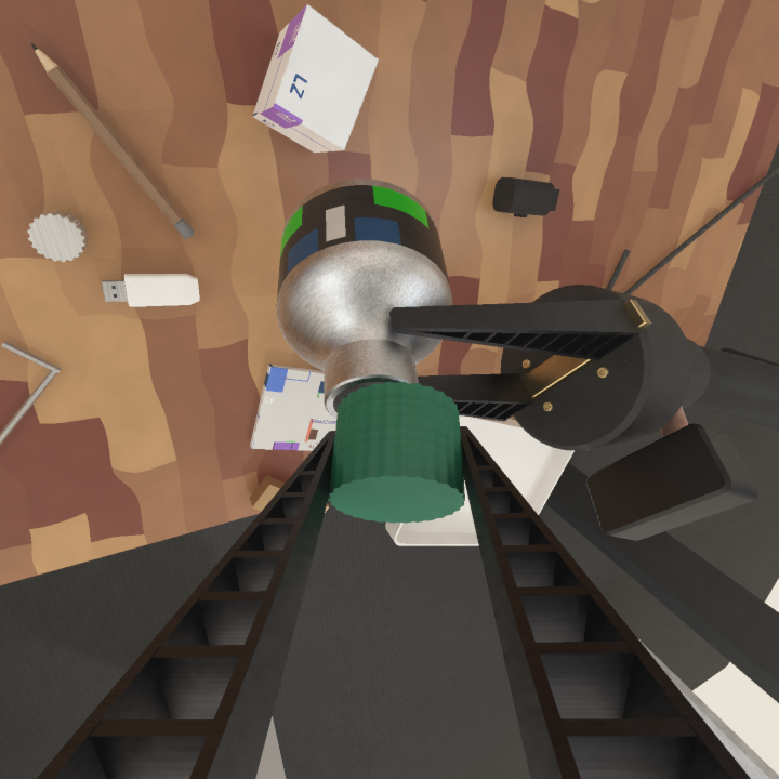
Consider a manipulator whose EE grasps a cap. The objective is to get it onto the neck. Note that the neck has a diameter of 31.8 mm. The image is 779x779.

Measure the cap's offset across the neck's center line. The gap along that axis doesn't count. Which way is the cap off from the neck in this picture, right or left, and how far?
Right, 8 mm

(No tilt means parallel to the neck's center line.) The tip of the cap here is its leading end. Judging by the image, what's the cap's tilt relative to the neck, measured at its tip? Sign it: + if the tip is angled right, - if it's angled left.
6.1°

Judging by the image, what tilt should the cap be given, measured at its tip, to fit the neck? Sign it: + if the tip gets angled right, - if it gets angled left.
-6.1°

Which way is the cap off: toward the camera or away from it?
Toward the camera, 3 mm.

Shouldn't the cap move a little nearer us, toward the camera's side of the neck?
No

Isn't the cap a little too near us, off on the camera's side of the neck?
Yes
